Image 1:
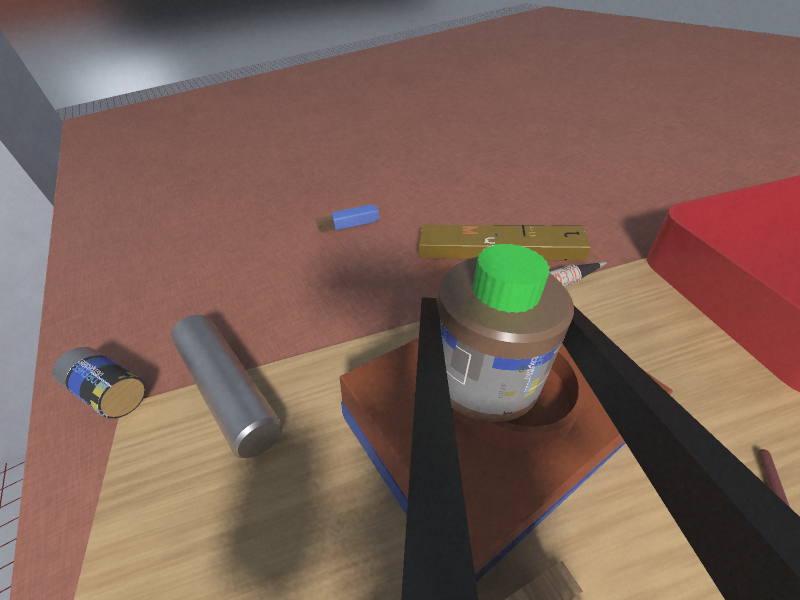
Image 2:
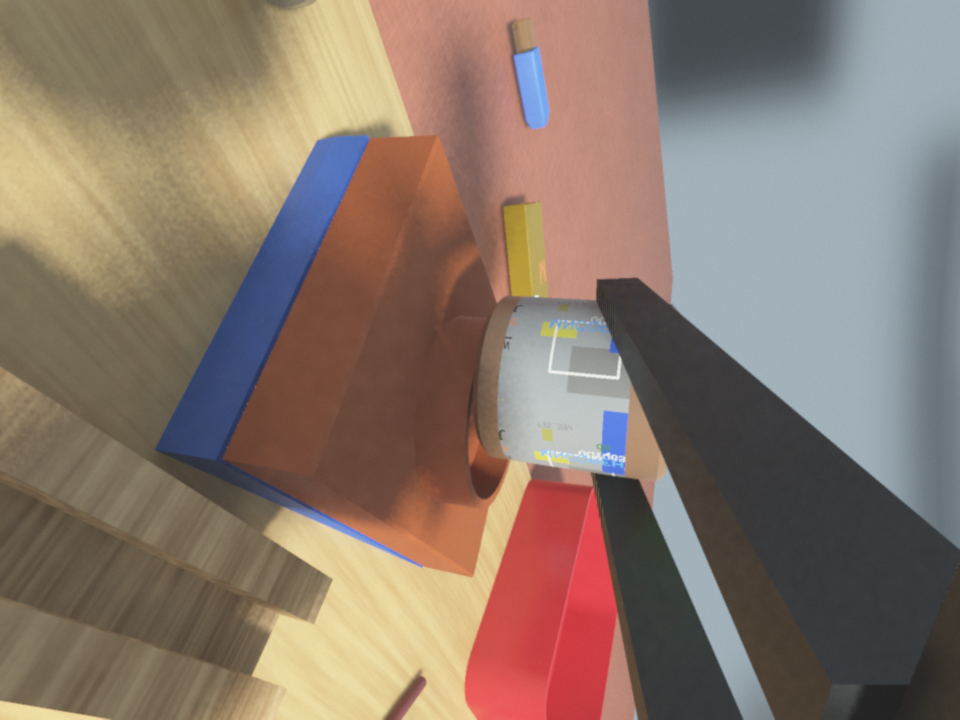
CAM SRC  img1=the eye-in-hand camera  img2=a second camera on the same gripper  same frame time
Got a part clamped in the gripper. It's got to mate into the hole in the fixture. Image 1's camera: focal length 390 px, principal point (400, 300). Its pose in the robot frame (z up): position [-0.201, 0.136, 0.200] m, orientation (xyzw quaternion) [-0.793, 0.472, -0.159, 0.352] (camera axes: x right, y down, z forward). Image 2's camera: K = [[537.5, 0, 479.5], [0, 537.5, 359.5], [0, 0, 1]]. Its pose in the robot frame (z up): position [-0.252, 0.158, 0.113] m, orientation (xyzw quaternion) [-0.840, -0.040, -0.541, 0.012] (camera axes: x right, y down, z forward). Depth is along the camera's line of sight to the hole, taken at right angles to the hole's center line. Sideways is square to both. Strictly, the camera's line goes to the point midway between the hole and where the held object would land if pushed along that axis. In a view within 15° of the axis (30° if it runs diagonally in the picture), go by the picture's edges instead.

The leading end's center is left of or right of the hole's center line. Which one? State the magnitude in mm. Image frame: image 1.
13.1 mm left
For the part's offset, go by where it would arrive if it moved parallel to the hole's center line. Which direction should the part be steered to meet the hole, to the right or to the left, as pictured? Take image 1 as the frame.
It should be steered to the right.
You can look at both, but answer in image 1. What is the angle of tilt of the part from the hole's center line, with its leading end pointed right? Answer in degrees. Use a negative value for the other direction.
0
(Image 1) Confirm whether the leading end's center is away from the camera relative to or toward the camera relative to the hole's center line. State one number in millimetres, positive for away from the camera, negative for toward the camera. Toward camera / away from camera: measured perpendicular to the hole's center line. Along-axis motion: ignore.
-10.0
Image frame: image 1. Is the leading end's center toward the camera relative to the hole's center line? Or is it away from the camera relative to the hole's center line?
toward
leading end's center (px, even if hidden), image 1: (483, 376)
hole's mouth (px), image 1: (516, 372)
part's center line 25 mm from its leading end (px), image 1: (493, 337)
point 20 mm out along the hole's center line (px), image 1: (526, 342)
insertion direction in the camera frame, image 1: [-0.03, 0.76, 0.65]
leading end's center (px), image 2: (497, 375)
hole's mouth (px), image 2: (497, 413)
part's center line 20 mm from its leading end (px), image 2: (563, 382)
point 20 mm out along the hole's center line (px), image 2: (558, 420)
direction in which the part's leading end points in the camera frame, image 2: [-0.95, -0.09, 0.31]
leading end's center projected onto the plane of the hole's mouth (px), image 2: (491, 375)
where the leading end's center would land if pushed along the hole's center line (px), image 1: (482, 379)
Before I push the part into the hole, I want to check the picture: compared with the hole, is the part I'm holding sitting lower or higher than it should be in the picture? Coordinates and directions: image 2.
higher
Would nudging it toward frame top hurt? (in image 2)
Yes
